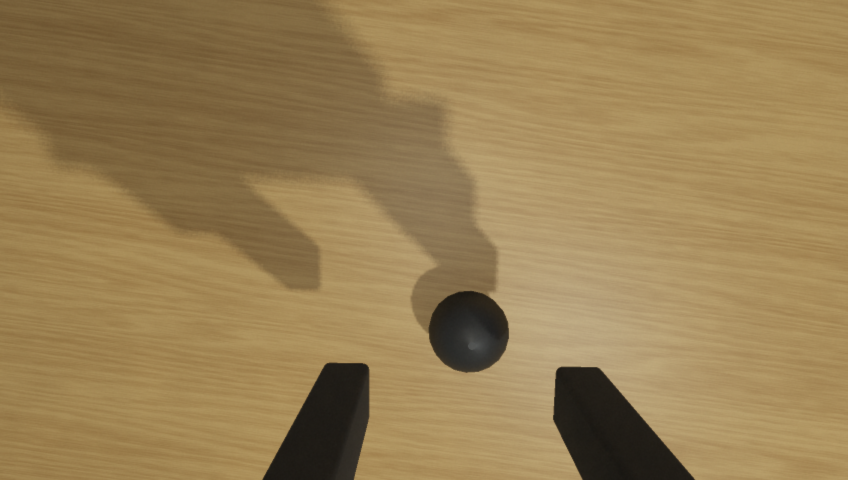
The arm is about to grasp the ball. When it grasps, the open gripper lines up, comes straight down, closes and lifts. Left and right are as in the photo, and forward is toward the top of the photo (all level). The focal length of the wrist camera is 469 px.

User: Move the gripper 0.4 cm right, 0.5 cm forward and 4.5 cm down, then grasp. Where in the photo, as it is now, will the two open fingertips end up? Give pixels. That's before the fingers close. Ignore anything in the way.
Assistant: (393, 326) and (533, 328)

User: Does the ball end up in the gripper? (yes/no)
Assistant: yes
